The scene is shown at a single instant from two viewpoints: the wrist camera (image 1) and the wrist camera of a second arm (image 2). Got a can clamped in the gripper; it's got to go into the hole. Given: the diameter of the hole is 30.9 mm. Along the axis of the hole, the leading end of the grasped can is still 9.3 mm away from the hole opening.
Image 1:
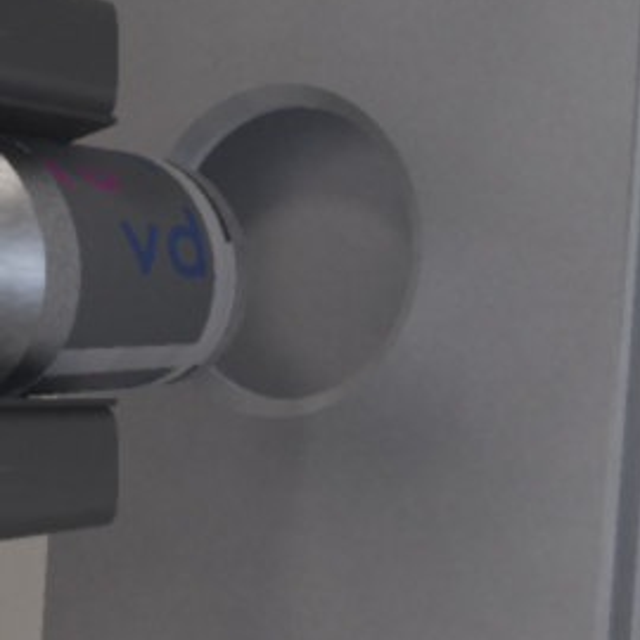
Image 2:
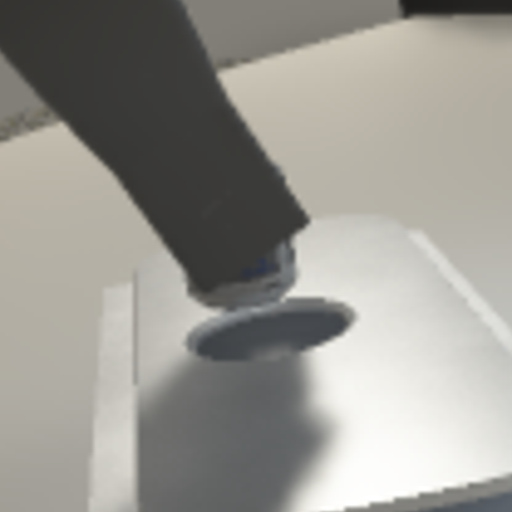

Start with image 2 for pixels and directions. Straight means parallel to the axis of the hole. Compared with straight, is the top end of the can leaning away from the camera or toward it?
Toward
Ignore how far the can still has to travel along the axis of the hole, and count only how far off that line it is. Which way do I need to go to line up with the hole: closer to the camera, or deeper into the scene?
Deeper into the scene.
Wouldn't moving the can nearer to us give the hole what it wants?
No
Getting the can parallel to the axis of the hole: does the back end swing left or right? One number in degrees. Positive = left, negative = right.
1
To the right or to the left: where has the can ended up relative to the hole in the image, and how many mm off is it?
To the left, 3.9 mm
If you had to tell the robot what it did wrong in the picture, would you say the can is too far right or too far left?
I'd say it's too far left.
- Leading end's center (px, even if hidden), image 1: [169, 272]
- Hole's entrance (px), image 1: [275, 250]
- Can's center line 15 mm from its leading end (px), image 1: [30, 267]
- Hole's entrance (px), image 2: [270, 327]
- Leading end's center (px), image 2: [243, 292]
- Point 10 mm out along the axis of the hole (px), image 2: [262, 280]
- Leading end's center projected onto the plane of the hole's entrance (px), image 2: [251, 337]
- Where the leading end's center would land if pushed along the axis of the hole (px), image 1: [239, 282]
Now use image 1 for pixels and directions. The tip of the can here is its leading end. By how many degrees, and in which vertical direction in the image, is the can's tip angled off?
5° up
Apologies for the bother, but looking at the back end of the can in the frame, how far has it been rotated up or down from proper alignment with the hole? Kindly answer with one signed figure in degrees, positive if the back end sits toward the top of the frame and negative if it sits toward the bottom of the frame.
-5°
